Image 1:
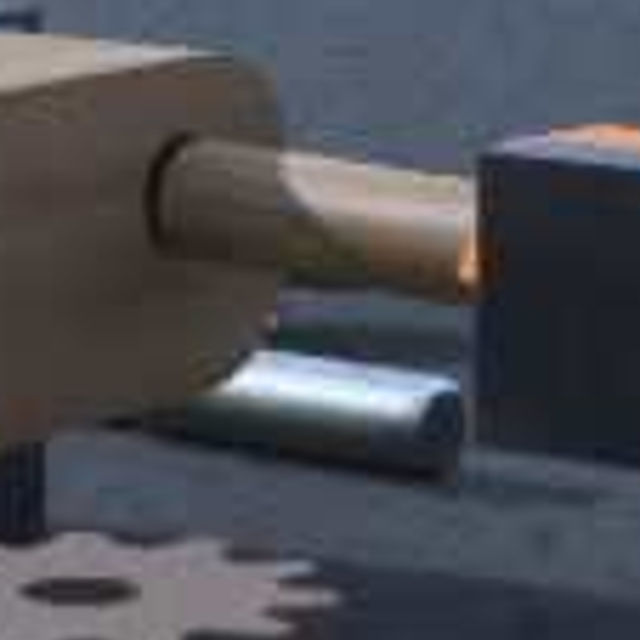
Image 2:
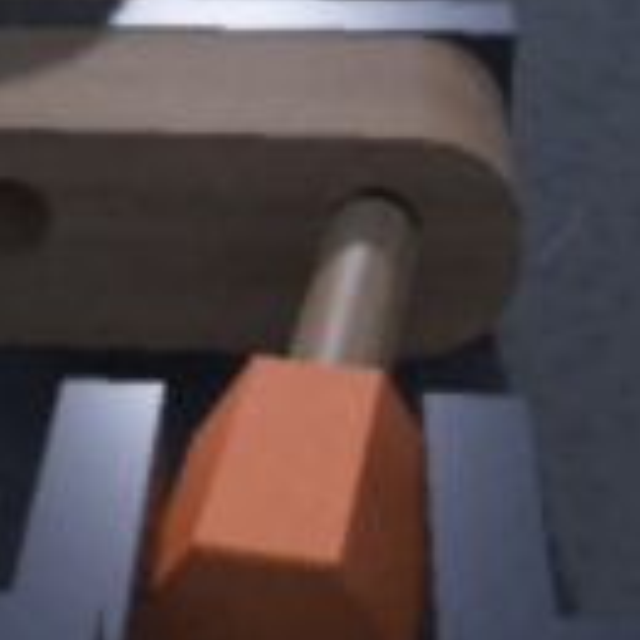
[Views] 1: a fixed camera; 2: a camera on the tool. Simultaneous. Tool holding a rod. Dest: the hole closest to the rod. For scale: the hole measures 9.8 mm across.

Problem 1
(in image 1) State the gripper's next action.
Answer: Swing the rod's tail end 2.0 degrees up in the image and 8.1 degrees away from the camera, pivoting on its tip. Then slide it straight in.
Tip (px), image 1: (187, 196)
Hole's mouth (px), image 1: (180, 195)
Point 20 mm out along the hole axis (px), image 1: (388, 220)
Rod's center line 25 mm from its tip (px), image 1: (421, 236)
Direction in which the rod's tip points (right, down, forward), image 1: [-0.75, -0.21, 0.63]
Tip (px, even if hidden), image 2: (374, 230)
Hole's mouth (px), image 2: (374, 227)
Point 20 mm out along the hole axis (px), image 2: (376, 332)
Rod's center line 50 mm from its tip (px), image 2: (293, 539)
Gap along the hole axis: 0.6 mm
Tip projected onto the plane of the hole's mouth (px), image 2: (374, 227)
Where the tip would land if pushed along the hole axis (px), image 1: (180, 196)
